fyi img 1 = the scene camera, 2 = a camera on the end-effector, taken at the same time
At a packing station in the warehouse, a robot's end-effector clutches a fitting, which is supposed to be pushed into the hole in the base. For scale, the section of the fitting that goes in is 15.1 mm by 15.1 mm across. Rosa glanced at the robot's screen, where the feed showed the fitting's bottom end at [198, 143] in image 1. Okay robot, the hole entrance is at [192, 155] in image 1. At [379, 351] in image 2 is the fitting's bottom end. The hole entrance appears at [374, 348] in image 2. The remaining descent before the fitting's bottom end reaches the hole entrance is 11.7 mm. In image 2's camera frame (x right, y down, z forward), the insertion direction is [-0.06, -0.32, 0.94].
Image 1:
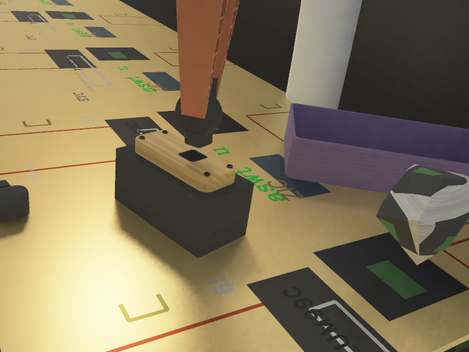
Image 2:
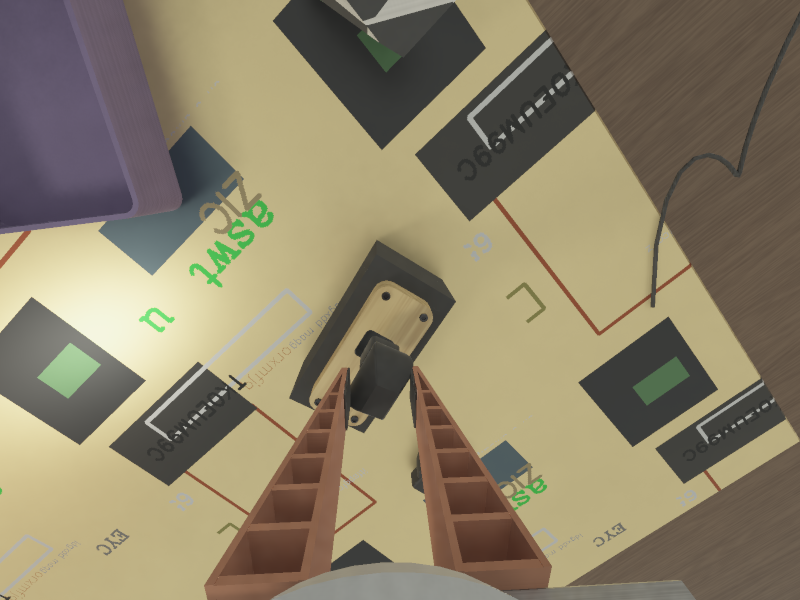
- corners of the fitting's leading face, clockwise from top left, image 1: [184, 143], [197, 138], [212, 143], [199, 148]
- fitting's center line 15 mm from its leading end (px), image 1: [198, 122]
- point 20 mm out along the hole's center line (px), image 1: [195, 129]
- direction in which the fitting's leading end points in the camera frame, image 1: [-0.03, 0.91, 0.42]
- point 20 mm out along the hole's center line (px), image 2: [373, 367]
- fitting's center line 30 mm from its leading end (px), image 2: [379, 391]
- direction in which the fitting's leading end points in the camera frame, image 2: [-0.04, -0.42, 0.91]
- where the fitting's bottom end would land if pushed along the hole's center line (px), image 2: [379, 341]
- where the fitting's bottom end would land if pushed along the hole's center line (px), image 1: [196, 158]
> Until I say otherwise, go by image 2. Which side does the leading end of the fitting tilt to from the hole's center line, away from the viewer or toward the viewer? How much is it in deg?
toward, 6°
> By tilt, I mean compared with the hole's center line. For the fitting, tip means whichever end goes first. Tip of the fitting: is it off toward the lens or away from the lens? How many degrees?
Toward the lens, 6°
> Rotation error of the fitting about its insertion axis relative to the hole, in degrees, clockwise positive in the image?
-5
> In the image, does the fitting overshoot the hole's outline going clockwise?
No.
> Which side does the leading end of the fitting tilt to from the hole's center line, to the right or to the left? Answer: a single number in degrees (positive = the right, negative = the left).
1
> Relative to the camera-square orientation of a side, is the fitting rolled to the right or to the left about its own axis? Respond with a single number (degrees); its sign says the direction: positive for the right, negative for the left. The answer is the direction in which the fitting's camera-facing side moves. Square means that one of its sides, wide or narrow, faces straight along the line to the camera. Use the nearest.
26
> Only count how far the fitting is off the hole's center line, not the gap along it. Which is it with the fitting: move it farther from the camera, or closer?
Move it farther from the camera, 4 mm.
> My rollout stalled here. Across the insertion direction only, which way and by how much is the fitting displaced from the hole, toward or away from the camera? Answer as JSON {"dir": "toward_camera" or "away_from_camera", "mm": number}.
{"dir": "toward_camera", "mm": 4}
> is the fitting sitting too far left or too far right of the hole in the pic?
too far right
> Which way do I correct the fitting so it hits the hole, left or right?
left
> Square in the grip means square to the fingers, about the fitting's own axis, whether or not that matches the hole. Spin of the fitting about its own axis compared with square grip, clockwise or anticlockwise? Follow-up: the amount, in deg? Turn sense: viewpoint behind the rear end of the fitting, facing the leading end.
clockwise, 27°
